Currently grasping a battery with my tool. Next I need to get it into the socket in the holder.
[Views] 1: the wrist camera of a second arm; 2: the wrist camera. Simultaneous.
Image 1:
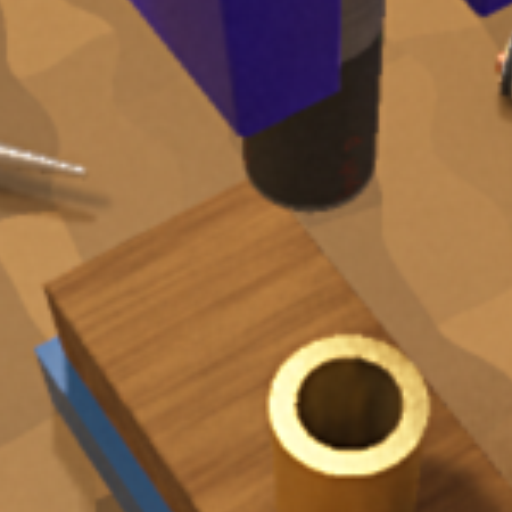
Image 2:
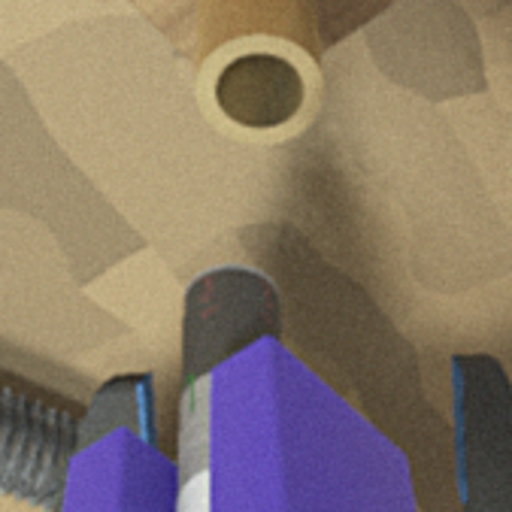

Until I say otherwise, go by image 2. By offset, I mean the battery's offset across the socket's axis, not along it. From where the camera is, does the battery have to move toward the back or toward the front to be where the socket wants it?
front
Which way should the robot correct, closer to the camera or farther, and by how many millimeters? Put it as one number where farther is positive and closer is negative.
-1 mm
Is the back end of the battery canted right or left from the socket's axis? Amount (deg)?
0°
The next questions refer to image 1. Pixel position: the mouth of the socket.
(349, 403)
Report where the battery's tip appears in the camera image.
(309, 161)
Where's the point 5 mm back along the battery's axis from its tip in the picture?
(309, 120)
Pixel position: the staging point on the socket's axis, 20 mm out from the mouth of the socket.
(353, 298)
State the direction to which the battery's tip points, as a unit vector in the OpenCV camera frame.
[-0.04, 0.48, 0.88]
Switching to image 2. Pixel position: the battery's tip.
(231, 299)
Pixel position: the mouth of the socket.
(259, 91)
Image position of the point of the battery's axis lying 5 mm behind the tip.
(232, 329)
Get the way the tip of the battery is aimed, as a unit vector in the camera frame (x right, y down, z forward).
[-0.08, -0.67, 0.74]
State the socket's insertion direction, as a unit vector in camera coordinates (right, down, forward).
[-0.08, -0.67, 0.74]
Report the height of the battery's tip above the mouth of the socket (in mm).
40 mm
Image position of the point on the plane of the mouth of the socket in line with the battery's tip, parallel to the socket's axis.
(229, 95)
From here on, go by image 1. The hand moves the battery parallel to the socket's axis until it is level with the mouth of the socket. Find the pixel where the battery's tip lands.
(311, 405)
